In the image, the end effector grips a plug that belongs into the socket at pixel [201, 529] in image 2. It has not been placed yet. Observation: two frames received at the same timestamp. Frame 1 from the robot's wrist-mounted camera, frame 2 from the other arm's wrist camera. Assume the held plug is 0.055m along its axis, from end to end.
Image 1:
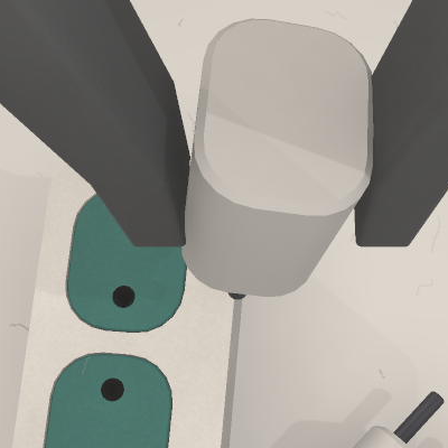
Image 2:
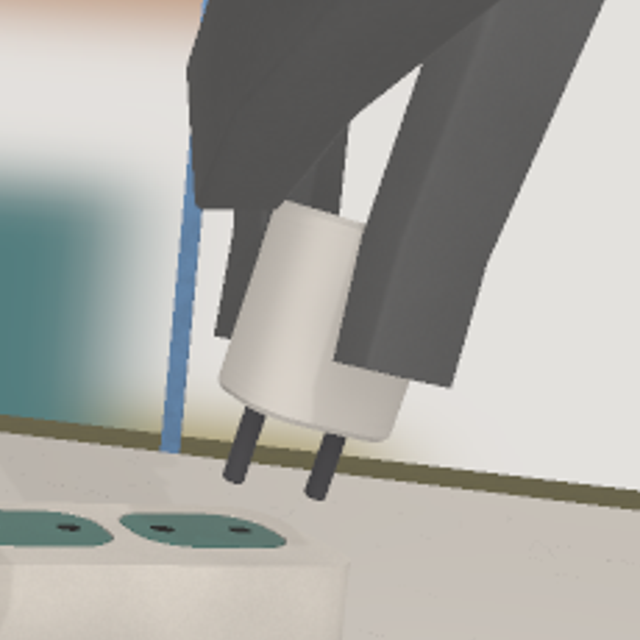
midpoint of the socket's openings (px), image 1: x=128, y=258
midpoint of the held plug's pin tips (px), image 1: x=240, y=250
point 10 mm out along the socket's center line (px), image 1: x=119, y=248
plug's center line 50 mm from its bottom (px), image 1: x=282, y=127
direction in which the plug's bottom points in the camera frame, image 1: [-0.17, 0.32, 0.93]
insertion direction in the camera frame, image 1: [0.00, 0.18, 0.98]
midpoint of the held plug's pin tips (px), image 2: x=273, y=489
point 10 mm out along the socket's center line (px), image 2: x=205, y=485
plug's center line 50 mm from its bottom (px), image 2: x=355, y=250
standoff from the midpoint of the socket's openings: 16.0 mm
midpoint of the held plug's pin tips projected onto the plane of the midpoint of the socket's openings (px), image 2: x=265, y=568
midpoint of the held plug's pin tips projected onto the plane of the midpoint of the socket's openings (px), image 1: x=243, y=266
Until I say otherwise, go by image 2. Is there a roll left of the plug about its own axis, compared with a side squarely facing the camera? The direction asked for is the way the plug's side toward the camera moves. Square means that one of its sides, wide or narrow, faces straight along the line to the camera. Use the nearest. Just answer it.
no
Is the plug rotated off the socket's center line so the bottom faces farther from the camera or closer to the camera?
farther
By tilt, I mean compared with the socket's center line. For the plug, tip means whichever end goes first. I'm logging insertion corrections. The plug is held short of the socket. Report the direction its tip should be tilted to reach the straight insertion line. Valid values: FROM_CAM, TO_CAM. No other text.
TO_CAM
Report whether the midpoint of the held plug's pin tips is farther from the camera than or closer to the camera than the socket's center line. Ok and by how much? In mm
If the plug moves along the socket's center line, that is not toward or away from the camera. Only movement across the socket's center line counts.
closer, 24.4 mm
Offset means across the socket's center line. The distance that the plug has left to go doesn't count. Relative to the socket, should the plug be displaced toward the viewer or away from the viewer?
Away from the viewer
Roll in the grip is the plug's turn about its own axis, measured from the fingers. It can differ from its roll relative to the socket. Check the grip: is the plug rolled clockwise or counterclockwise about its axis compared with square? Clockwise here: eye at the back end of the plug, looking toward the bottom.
clockwise
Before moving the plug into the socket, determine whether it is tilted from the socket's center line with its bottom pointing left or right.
left
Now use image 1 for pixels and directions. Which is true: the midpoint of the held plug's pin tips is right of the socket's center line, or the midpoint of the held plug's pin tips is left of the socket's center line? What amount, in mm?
right, 28.1 mm
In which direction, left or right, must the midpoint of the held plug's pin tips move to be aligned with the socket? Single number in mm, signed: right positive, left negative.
-28.1
